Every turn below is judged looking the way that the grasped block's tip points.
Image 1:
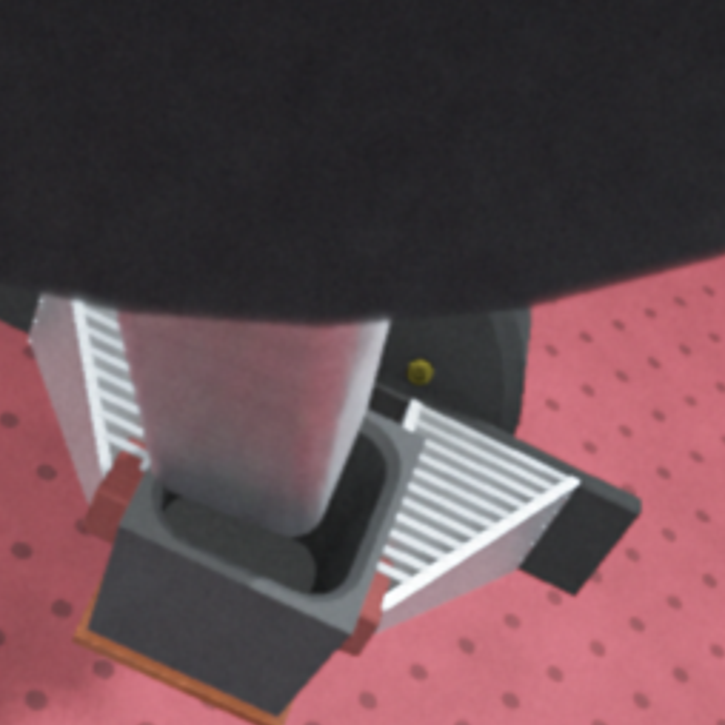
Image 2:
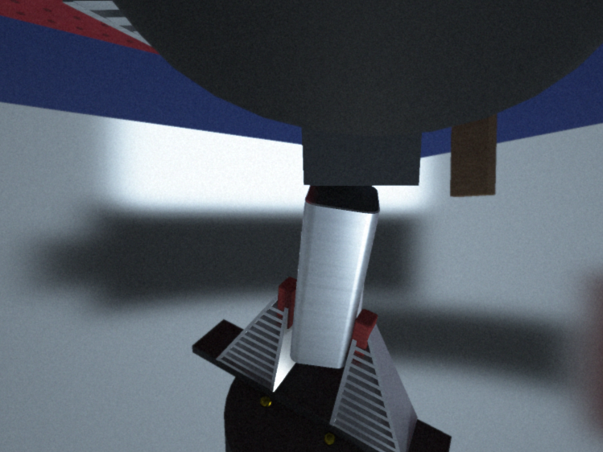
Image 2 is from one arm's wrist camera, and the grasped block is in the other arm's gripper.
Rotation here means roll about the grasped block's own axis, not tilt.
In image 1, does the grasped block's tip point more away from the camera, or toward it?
away
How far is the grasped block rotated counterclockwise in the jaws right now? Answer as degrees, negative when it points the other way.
-23
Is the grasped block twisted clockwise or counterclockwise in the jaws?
clockwise
